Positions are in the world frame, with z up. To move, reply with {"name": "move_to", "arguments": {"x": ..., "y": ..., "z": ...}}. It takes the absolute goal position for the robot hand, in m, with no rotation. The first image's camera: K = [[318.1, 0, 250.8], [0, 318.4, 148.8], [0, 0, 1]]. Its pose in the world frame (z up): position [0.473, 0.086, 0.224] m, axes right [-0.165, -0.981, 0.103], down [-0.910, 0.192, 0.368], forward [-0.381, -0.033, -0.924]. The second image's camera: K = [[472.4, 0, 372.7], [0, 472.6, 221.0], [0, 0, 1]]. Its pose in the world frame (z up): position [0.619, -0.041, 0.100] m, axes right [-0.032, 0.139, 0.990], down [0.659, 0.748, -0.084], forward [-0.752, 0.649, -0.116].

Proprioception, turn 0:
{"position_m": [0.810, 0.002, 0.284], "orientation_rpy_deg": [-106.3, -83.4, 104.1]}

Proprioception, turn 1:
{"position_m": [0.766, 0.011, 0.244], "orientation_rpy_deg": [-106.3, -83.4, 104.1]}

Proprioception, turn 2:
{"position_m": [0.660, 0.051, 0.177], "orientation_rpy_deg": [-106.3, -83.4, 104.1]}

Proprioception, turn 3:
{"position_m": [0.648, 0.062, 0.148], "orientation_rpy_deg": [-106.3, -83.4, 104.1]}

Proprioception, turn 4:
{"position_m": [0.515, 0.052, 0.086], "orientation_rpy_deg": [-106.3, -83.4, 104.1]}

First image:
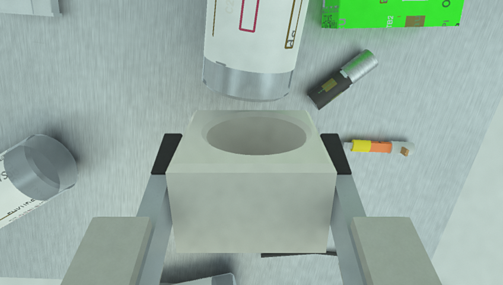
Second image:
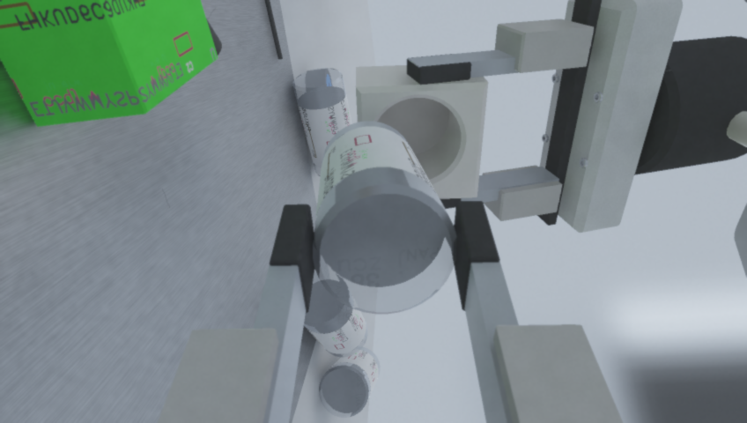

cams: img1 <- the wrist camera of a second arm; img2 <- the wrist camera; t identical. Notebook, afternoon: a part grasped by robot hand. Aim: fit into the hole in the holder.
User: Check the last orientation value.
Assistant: [-106.3, -83.4, 104.1]
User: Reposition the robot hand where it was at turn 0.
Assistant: {"name": "move_to", "arguments": {"x": 0.810, "y": 0.002, "z": 0.284}}
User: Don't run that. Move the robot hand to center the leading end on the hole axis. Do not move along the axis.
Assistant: {"name": "move_to", "arguments": {"x": 0.513, "y": 0.050, "z": 0.109}}
